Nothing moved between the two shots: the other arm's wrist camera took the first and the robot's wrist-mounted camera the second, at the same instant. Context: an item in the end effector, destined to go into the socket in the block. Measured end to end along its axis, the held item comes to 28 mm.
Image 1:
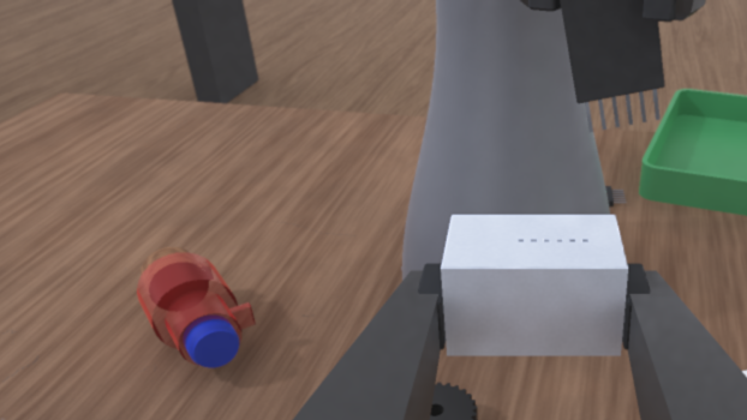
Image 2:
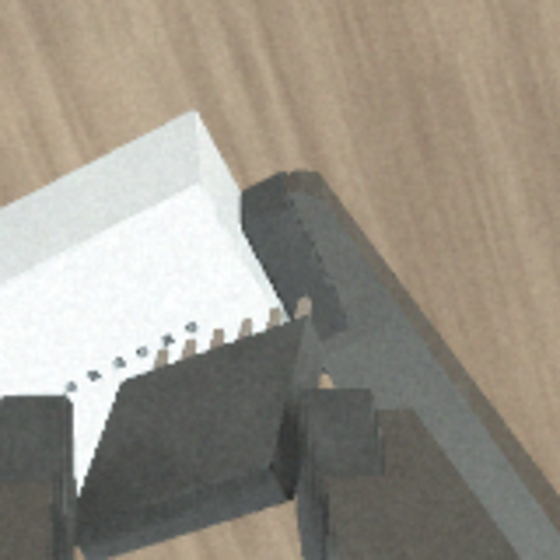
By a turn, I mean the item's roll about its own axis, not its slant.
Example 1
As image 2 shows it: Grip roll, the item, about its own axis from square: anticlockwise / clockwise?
Anticlockwise

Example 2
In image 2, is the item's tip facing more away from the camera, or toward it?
Away
